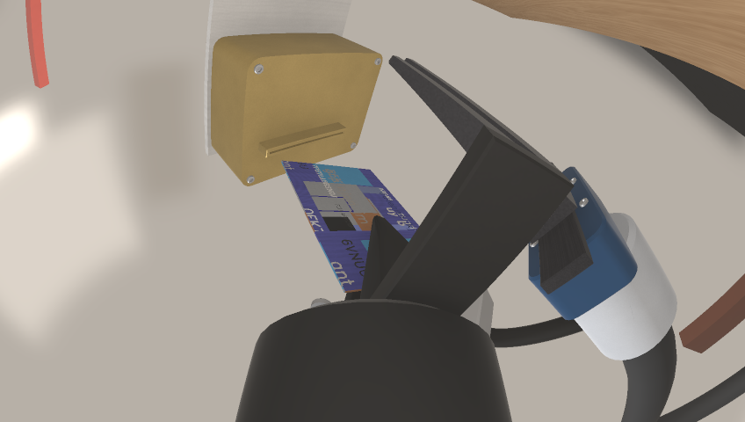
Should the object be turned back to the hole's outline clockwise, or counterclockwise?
counterclockwise
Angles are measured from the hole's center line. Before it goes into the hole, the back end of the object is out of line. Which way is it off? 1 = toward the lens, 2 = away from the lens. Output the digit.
1
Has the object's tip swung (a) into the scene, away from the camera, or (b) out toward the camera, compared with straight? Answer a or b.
a
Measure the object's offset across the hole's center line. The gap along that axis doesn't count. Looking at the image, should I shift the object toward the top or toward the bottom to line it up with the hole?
Shift it toward the top of the image.
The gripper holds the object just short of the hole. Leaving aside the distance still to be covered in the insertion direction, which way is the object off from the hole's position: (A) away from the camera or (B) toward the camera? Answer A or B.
A
